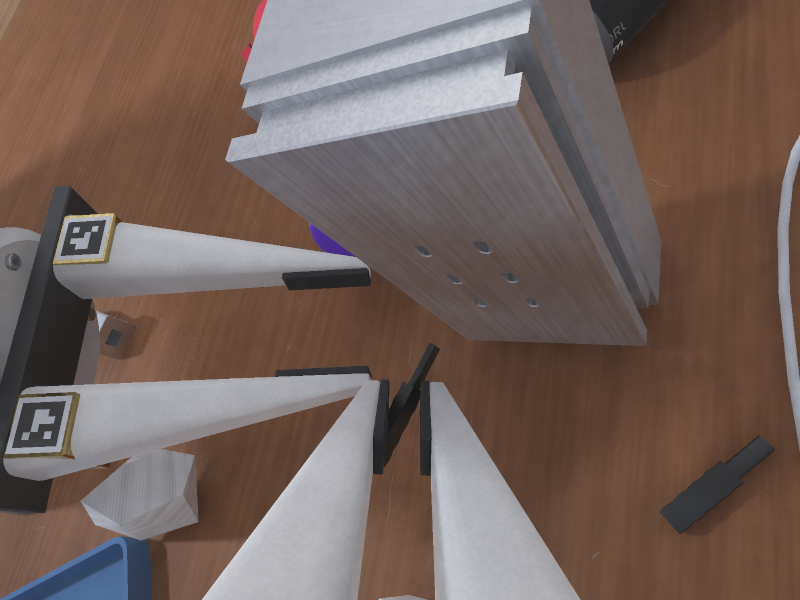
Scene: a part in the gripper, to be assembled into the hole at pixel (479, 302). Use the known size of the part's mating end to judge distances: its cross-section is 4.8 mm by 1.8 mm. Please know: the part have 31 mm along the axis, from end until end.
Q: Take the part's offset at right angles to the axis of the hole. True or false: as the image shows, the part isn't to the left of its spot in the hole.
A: False
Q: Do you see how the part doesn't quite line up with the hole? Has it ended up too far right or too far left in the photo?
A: It's ended up too far left.
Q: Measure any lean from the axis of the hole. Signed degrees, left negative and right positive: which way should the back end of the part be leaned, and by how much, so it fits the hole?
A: +18°
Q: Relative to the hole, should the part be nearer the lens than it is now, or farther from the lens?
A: Farther
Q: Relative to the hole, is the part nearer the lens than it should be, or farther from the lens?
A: Nearer
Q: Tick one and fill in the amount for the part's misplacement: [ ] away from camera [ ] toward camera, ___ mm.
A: Toward camera, 6.3 mm
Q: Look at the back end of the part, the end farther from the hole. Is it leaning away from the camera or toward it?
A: Away
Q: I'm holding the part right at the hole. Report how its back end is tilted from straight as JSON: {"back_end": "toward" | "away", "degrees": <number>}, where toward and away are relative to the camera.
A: {"back_end": "away", "degrees": 9}
